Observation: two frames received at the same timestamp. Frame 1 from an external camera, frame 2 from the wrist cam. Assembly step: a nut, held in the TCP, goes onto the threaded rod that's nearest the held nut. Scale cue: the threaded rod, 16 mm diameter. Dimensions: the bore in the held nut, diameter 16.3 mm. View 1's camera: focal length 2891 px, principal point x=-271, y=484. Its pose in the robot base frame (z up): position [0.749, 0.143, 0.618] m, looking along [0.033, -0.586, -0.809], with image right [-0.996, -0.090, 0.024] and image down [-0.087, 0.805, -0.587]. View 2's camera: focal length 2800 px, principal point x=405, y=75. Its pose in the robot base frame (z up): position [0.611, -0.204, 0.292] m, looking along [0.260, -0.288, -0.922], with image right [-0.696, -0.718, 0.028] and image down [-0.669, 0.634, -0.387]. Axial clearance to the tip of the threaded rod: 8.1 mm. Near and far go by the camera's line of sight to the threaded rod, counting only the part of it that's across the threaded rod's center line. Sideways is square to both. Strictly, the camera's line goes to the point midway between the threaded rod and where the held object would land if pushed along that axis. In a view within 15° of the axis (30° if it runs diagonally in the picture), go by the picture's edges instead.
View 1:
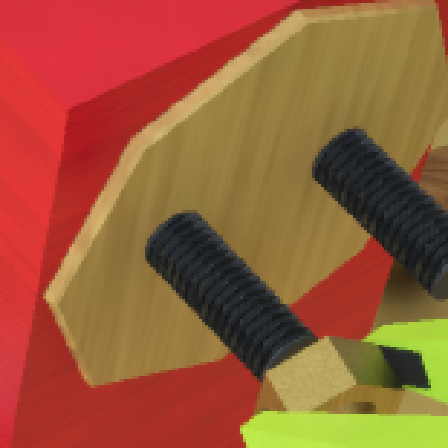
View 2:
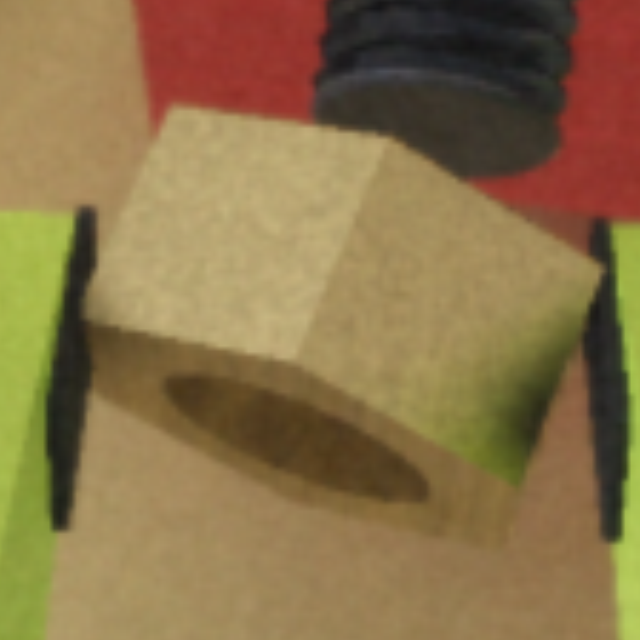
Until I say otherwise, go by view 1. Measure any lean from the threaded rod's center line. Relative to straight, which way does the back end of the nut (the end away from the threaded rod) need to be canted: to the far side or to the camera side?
Far side
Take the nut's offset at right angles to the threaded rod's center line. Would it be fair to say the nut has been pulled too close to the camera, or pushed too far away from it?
pulled
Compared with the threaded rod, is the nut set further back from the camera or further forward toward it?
Further forward
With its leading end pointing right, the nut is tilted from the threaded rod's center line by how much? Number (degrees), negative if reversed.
11
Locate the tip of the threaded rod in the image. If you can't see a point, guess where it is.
x=292, y=363
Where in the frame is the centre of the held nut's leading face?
x=313, y=378
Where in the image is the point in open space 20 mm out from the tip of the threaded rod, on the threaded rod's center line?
x=352, y=426
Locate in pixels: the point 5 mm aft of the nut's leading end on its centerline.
x=323, y=396
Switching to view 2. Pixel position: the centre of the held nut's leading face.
x=384, y=226
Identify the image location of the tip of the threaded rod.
x=434, y=134
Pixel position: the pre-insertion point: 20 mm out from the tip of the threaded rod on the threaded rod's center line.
x=386, y=453
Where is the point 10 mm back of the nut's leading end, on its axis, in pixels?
x=319, y=382
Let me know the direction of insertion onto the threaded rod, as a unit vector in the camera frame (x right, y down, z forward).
[0.14, -0.91, 0.39]
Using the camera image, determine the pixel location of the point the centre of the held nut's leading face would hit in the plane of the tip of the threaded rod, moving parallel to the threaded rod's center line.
x=404, y=98
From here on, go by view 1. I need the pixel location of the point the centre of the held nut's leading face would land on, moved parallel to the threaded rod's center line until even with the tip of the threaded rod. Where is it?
x=289, y=353
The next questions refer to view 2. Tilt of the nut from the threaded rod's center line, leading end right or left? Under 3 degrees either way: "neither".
Right
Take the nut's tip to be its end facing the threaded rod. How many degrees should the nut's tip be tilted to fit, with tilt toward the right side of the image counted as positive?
-13°
